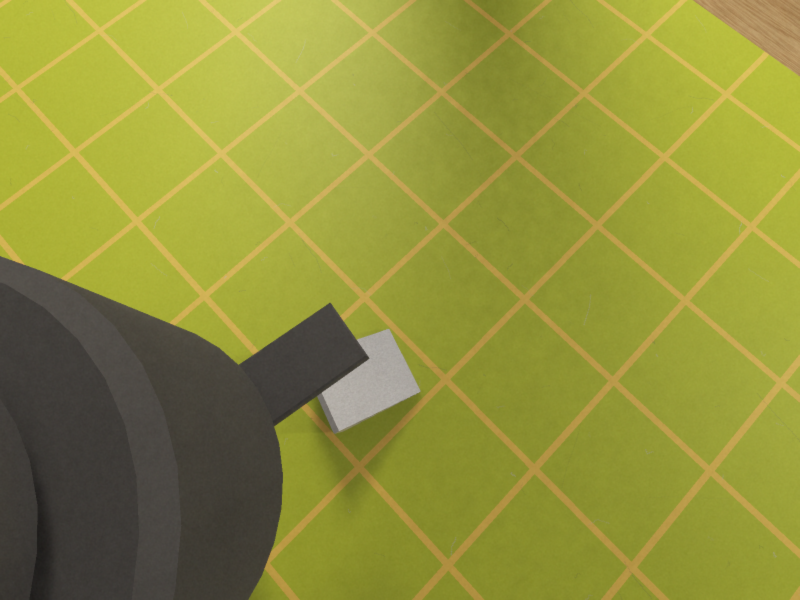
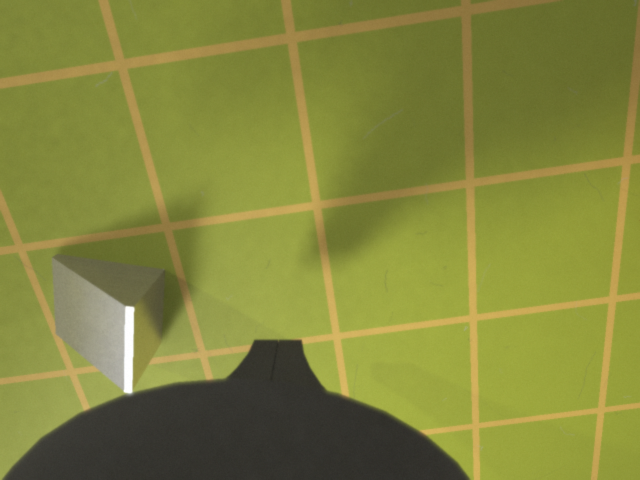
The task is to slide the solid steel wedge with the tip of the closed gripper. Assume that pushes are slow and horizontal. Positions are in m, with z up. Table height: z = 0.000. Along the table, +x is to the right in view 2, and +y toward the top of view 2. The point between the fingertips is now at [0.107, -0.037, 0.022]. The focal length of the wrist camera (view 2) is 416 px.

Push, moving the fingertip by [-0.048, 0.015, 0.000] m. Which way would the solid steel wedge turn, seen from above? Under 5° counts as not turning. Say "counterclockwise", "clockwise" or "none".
counterclockwise

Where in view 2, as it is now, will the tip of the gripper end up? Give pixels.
[112, 302]
